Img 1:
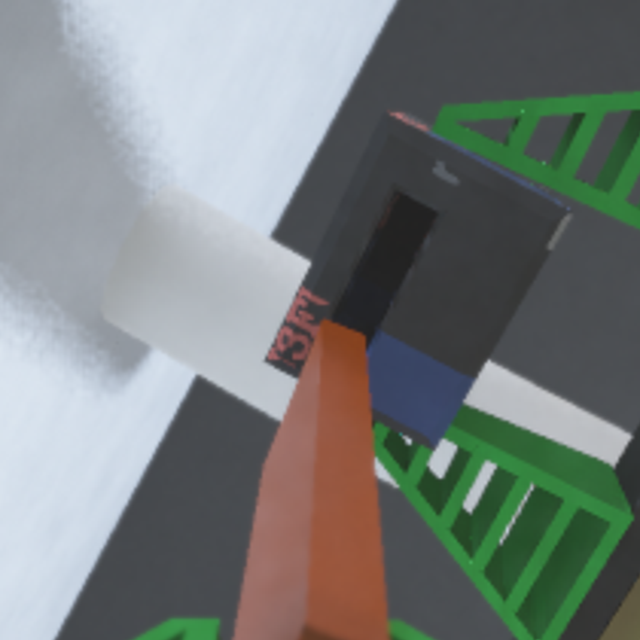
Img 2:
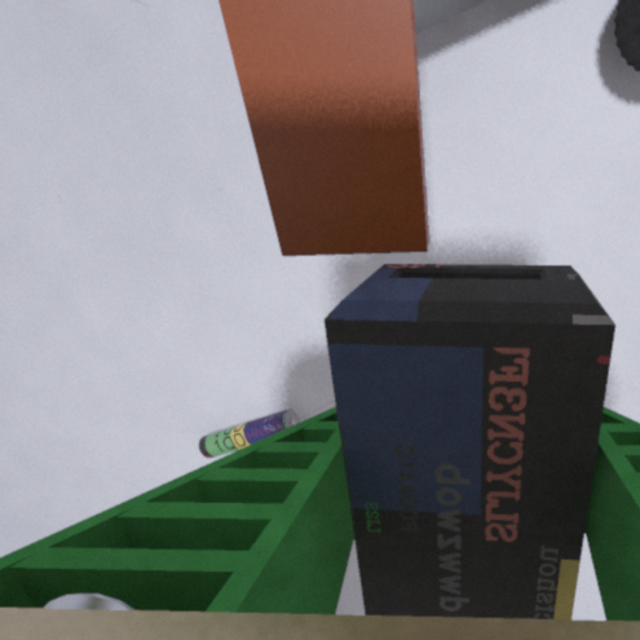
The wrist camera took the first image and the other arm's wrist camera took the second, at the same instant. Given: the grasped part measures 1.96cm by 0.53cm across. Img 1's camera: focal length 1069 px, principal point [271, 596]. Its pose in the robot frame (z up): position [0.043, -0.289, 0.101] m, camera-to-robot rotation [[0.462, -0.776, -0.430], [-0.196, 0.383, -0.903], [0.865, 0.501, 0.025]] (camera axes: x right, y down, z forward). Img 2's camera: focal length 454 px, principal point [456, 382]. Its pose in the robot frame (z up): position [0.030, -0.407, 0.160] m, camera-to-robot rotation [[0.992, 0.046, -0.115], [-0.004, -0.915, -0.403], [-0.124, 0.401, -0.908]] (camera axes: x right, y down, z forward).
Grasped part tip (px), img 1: [312, 402]
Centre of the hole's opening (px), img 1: [375, 282]
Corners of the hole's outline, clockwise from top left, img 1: [395, 189], [439, 213], [357, 369], [315, 347]
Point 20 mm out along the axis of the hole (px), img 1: [359, 309]
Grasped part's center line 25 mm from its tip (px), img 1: [307, 479]
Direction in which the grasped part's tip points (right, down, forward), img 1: [0.06, -0.47, 0.88]
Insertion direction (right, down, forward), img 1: [0.17, -0.40, 0.90]
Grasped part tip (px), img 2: [358, 248]
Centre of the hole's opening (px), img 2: [468, 273]
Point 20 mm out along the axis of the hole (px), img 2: [469, 104]
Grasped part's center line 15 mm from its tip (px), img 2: [339, 124]
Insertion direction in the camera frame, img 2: [0.01, 0.90, 0.43]
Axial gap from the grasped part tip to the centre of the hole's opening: 3 mm
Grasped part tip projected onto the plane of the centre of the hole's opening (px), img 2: [360, 271]
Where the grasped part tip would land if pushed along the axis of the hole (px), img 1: [316, 396]
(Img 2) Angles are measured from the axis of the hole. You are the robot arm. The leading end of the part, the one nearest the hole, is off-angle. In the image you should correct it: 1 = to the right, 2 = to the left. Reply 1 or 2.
2
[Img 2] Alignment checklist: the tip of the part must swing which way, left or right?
left
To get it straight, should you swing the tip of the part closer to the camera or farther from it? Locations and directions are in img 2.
closer
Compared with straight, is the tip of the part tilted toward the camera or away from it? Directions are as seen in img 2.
The tip is tilted 7° away from the camera.
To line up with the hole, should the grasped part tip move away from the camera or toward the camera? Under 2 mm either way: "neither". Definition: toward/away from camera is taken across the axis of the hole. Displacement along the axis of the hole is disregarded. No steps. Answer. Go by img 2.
Toward
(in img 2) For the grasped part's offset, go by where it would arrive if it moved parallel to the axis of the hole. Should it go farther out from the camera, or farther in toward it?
Farther in toward the camera, 3 mm.
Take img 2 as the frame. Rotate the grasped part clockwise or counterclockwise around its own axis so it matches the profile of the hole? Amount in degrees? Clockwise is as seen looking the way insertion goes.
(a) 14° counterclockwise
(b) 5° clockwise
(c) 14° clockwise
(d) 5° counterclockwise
b
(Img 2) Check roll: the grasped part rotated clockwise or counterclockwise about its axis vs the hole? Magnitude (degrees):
5° counterclockwise
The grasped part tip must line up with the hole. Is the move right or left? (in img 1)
Right
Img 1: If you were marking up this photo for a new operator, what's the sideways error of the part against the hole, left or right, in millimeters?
Left, 7 mm
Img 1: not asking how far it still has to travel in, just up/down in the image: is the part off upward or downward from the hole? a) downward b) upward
a
